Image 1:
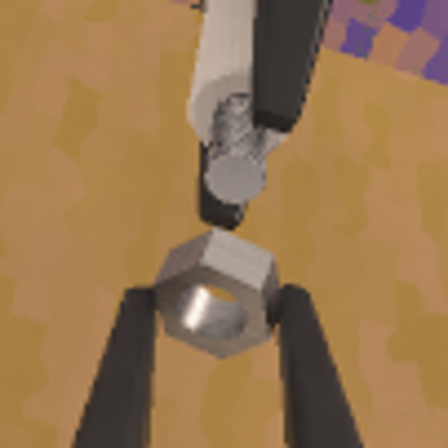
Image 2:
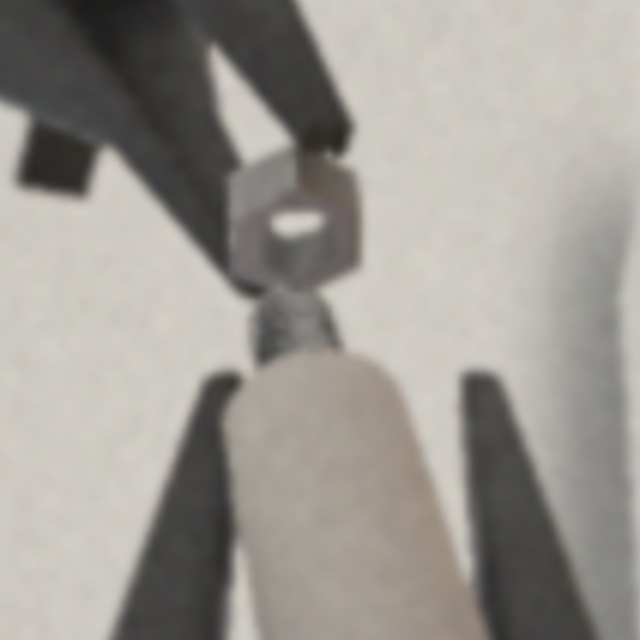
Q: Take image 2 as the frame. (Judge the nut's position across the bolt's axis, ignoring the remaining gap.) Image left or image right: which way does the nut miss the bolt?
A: Image right
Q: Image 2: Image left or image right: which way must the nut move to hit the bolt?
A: Image left
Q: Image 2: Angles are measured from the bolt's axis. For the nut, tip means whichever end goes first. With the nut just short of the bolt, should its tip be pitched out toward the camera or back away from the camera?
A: Out toward the camera
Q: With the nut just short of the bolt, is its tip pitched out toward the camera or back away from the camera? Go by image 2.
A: Back away from the camera
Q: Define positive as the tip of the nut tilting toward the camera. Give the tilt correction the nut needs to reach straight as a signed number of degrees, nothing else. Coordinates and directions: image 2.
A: 9
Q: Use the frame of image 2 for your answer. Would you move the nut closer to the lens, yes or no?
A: Yes
